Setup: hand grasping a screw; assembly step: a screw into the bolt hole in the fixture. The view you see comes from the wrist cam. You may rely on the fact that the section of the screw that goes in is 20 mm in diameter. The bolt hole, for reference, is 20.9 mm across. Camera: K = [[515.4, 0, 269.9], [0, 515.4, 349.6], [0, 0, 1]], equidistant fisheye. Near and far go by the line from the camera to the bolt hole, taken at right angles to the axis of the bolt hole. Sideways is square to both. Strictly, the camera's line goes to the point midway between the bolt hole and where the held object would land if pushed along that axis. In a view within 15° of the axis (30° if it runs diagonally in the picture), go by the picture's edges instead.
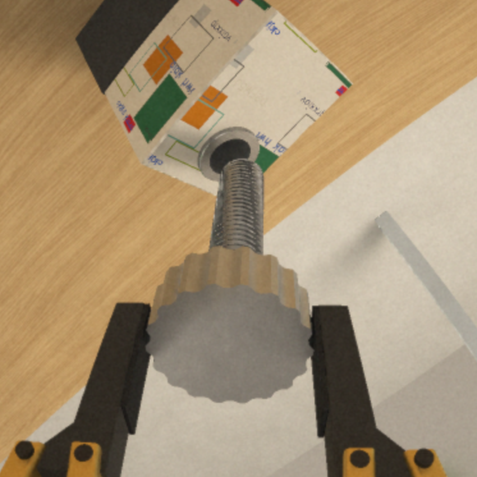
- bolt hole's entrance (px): (230, 156)
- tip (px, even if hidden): (242, 177)
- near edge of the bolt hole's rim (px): (221, 143)
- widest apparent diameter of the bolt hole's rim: 45 px
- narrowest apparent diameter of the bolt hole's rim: 31 px
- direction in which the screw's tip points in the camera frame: [-0.01, -0.71, 0.70]
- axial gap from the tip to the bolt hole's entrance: 14 mm
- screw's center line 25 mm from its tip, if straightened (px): (267, 213)
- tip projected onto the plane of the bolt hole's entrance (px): (229, 159)
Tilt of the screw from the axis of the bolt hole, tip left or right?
right
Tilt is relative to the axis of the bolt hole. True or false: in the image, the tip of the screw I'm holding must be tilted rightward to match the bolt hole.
False
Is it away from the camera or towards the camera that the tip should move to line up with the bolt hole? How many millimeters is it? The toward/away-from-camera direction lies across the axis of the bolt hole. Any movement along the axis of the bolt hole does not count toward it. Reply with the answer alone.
1 mm towards
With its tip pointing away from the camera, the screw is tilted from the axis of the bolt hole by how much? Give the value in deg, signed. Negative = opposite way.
28
